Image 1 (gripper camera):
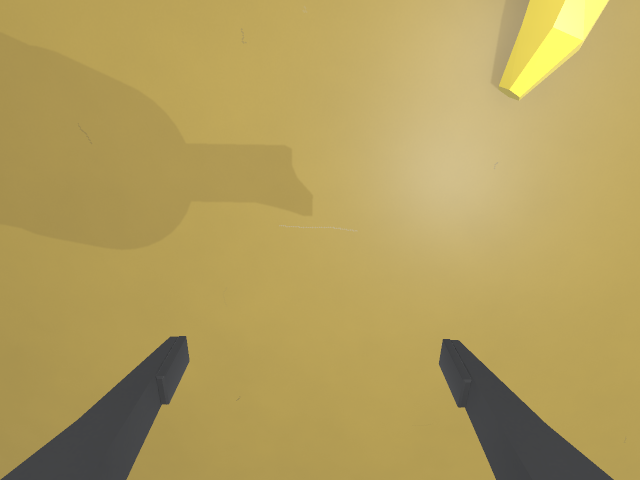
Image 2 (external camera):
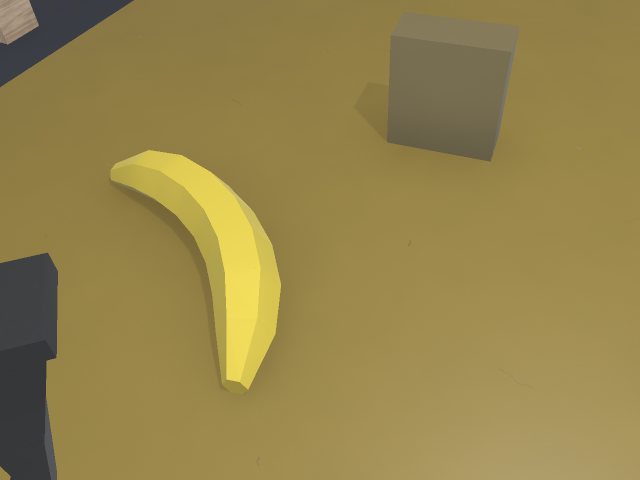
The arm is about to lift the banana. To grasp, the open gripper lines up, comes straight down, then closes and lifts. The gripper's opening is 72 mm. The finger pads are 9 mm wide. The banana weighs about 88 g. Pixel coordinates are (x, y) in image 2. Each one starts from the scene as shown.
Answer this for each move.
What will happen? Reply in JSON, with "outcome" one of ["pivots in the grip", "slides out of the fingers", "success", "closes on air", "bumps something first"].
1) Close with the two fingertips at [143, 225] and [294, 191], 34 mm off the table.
{"outcome": "closes on air"}
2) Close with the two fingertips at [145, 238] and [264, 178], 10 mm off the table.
{"outcome": "success"}
